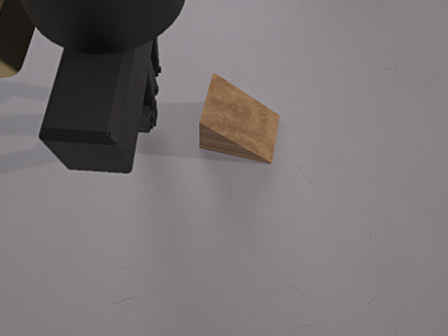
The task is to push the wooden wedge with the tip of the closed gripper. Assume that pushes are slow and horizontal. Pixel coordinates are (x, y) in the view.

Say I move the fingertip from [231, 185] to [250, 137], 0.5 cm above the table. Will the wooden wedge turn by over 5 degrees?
Yes.
